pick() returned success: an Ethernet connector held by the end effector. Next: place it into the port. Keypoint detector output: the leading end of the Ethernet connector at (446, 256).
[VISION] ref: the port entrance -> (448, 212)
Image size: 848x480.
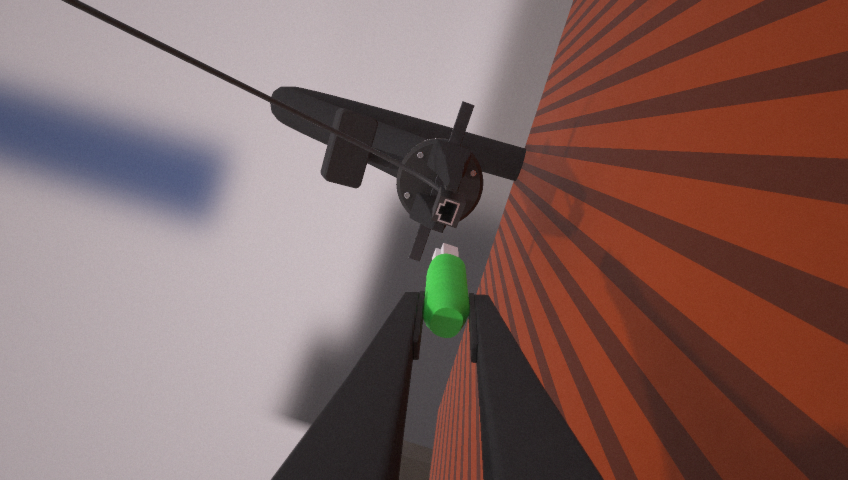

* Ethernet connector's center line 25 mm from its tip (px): (446, 283)
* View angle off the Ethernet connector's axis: 24 degrees
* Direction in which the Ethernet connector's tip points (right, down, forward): [0.05, -0.37, 0.93]
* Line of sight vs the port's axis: 18 degrees
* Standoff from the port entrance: 63.7 mm
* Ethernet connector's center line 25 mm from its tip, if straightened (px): (446, 283)
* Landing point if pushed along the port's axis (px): (445, 210)
